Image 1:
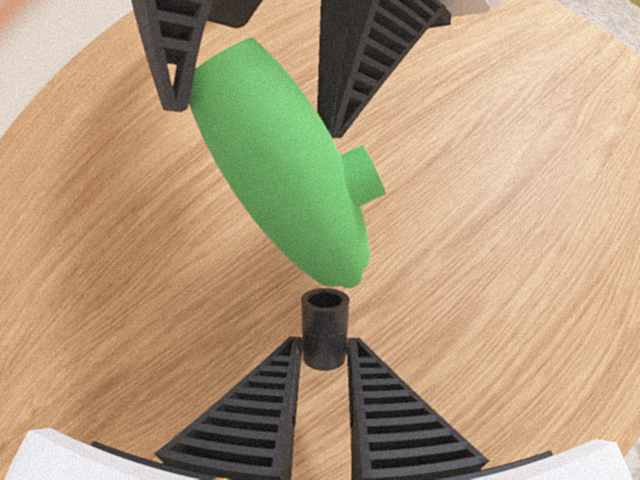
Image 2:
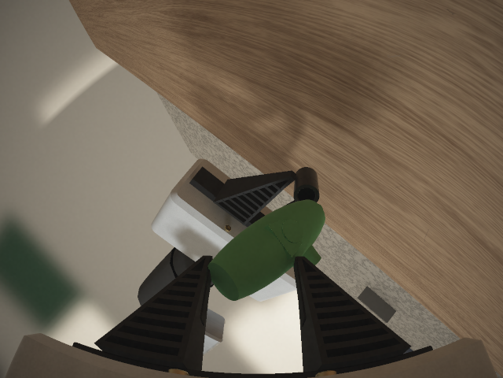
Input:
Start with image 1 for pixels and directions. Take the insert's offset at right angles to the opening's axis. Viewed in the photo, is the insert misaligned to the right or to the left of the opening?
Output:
Right
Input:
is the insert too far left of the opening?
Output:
no
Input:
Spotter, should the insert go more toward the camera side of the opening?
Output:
Yes
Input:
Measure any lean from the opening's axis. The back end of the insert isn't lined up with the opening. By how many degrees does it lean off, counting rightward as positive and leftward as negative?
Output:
-25°
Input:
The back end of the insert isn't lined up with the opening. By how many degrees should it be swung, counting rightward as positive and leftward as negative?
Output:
+25°
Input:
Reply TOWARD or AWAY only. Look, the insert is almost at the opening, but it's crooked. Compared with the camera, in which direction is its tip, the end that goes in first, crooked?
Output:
AWAY
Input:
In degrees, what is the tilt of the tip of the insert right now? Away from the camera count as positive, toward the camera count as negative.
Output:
+21°
